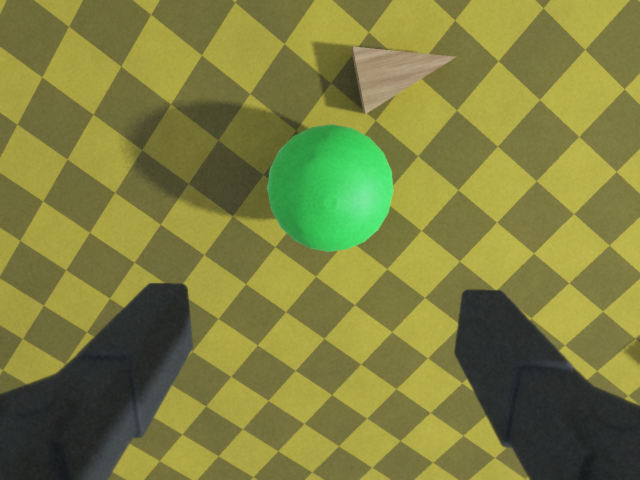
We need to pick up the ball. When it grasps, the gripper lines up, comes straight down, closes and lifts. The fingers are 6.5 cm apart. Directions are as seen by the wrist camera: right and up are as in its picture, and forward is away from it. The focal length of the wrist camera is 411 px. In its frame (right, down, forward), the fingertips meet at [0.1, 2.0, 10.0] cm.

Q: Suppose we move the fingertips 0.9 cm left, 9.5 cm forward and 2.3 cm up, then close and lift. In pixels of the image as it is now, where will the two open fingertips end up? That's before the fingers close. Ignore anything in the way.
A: [235, 232] and [372, 234]

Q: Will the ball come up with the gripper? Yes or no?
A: No

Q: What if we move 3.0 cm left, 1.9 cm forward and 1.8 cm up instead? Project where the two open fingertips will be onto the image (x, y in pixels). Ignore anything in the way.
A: [109, 244] and [332, 248]

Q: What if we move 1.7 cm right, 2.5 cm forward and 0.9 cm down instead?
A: [272, 330] and [486, 335]

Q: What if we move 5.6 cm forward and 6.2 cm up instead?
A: [237, 127] and [408, 130]

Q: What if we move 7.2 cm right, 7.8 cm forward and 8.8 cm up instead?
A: [411, 81] and [562, 83]

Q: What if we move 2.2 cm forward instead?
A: [213, 303] and [432, 308]

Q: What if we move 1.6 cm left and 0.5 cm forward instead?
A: [136, 313] and [388, 319]

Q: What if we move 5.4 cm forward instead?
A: [237, 290] and [410, 294]

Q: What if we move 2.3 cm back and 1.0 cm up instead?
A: [153, 289] and [497, 296]
